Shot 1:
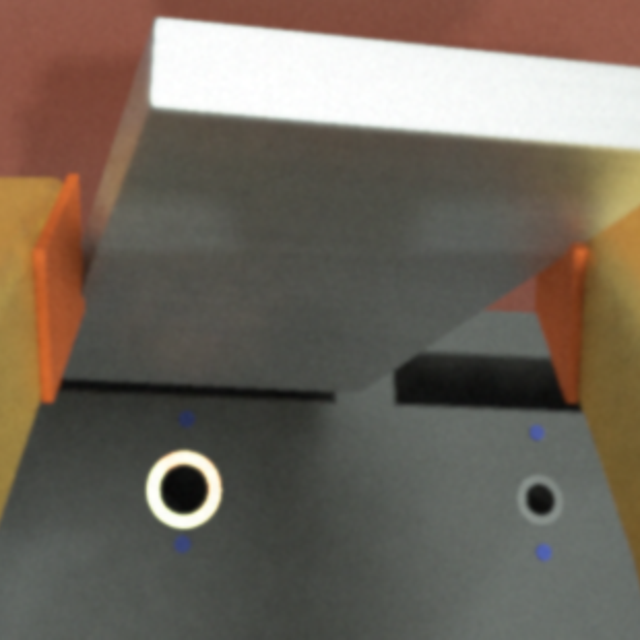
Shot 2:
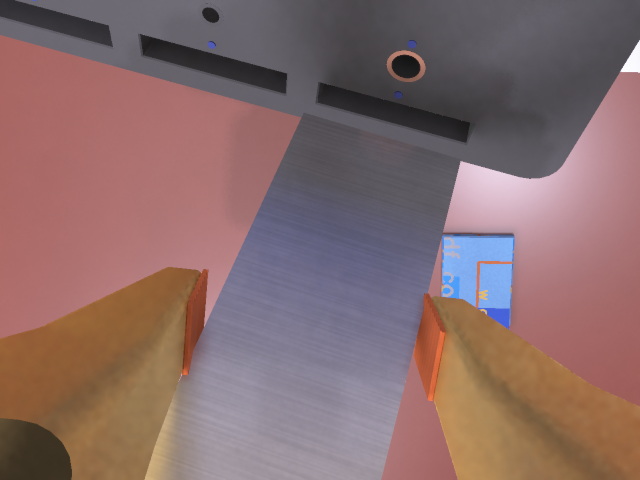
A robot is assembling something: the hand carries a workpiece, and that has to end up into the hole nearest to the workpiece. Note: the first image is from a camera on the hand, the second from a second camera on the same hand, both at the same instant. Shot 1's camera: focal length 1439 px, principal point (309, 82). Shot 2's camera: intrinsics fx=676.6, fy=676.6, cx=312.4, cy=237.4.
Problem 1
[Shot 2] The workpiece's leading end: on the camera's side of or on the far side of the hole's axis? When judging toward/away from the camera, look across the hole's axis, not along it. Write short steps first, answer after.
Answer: Shot 2: tip at (379, 144), hole at (393, 113)
Shot 1: tip at (209, 360), hole at (188, 368)
Let g be the gap along the axis, d the offset away from shot 2's camera, and s the offset to the right in shot 2
s ≈ -1.1 mm
In shot 2 it looks 7.6 mm out along the axis: 0.7 g + 0.72 d = 7.6
In shot 1 it looks 2.1 mm out along the axis: 0.24 g + 0.86 d - 0.45 s = 2.1
Solving: g = 12.5 mm, d = -1.6 mm
=> camera's side
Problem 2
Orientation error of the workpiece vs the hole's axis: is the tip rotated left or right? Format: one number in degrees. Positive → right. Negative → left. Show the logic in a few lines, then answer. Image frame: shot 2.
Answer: Tip at (379, 144)
50 mm back along its center line: (316, 322)
If it were straight, that would be at (323, 326)
The difference has a component of 7.8 px left
At about 5.17 px/mm, that's 7.8 / 5.17 = 1.5 mm
Its rear end leans asin(1.5 / 50) = 2° that way, so its tip points right
=> 2
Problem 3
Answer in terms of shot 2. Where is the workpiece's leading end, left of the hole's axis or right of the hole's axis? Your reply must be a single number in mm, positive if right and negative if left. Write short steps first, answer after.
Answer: Tip at (379, 144), hole at (393, 113)
Gap along the axis ≈ 12.5 mm
Pushed straight in, it lands at (390, 108)
Its miss has a component of 4.3 px left
Scale that way ≈ 4.07 px/mm
Offset = 4.3 / 4.07 = 1.1 mm
=> -1.1
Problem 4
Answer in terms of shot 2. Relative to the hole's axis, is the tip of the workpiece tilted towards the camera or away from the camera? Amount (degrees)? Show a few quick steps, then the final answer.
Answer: If it were straight, the workpiece would be seen about 47° from end-on
It's seen about 46° from end-on
Its rear end leans 47 - 46 = 1° towards the camera, so its tip points away from the camera
=> 1° away
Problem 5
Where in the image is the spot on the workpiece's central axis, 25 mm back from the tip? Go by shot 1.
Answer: (248, 314)
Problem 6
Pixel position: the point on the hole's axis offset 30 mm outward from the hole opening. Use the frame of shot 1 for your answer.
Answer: (222, 311)
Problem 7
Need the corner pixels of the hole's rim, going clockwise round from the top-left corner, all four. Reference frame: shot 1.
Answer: (39, 334), (333, 348), (334, 400), (35, 388)
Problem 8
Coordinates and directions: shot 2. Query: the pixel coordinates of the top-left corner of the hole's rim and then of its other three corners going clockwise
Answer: (319, 83), (473, 124), (465, 144), (316, 103)
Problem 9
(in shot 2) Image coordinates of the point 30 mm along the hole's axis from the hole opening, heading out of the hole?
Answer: (365, 205)
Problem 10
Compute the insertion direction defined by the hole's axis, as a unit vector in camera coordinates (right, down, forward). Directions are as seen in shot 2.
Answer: [0.27, -0.78, 0.56]
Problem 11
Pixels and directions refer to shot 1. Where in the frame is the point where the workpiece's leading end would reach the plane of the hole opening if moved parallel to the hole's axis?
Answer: (195, 380)
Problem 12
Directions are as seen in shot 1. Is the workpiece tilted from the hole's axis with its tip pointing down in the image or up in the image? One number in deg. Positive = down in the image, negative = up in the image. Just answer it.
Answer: -1
